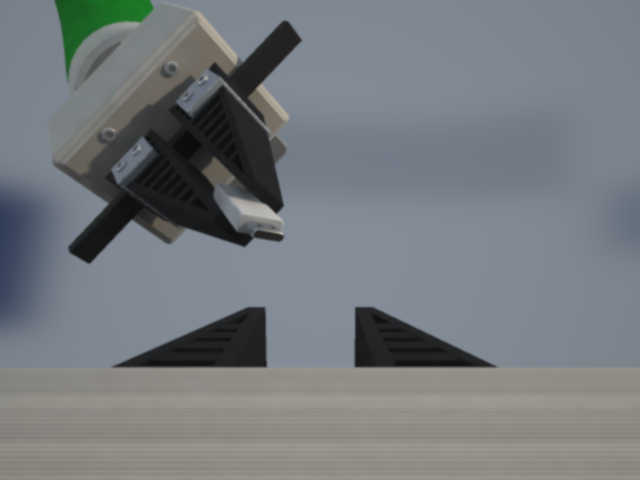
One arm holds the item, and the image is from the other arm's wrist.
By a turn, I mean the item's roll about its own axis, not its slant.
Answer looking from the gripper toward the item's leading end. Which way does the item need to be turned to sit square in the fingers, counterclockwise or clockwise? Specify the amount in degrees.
counterclockwise, 29.8 degrees
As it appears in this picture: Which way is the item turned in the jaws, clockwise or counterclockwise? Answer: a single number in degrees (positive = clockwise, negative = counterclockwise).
-29.8
